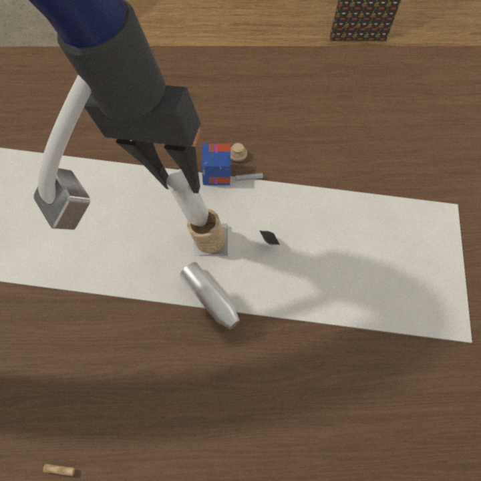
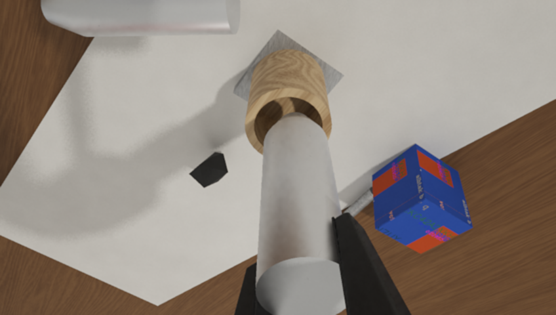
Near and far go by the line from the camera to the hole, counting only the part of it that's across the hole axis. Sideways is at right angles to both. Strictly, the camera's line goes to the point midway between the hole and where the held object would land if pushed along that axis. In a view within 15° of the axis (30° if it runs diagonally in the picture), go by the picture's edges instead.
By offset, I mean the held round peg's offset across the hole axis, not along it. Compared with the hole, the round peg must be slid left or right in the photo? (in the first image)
Right
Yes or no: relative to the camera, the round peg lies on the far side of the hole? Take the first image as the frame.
Yes
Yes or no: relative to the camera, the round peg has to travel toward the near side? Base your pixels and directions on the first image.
Yes
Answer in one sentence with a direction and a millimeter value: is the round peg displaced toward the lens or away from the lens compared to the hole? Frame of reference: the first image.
It is displaced 2.5 mm away from the lens.
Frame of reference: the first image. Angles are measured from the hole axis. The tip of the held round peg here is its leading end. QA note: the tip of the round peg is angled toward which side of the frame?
Right
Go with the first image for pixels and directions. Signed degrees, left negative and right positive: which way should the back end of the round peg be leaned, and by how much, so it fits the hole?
+3°
